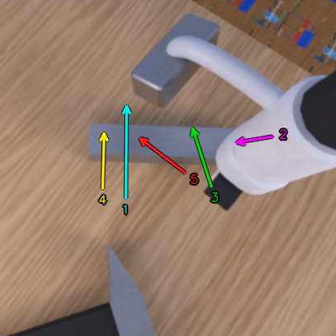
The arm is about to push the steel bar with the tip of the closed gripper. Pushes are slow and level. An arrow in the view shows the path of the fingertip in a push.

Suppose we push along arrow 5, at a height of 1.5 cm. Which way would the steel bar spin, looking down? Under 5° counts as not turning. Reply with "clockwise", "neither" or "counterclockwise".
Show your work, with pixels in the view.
The push goes from (184, 172) to (140, 138).
In the view, it goes mostly left.
The center of mass is at (169, 145).
The push's line passes below the center of mass.
Pushing left, below the center of mass, turns it clockwise.
Answer: clockwise
